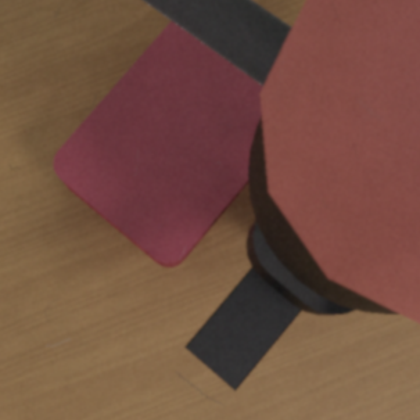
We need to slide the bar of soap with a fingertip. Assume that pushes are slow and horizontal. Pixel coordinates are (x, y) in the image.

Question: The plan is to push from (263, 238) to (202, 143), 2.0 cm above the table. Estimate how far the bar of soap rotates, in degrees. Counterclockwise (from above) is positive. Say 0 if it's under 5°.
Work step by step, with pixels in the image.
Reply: In the image, it goes mostly up.
The center of mass is at (188, 130). Projected to the push's height, it's at (189, 126).
The push's line passes through the center of mass.
Pushing up, through the center of mass, slides it with almost no turn.
Answer: 0
